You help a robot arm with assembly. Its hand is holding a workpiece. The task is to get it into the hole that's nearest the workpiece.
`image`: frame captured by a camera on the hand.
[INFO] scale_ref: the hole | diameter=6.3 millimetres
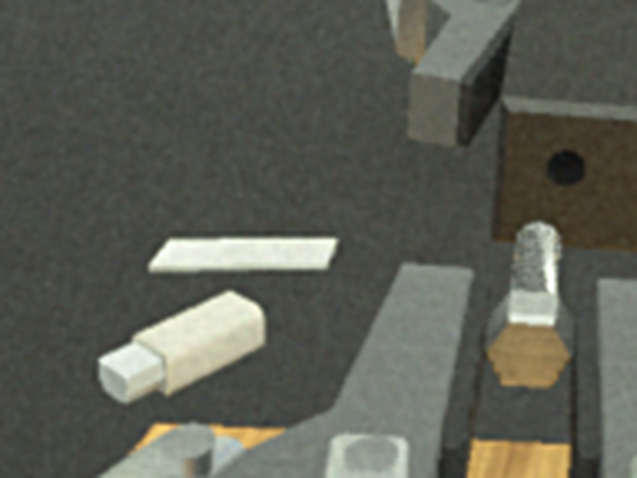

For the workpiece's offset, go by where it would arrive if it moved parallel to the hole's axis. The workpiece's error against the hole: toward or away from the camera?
Toward
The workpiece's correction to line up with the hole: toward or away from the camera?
Away
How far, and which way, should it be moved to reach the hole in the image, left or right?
3.2 mm right
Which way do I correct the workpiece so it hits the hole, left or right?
right
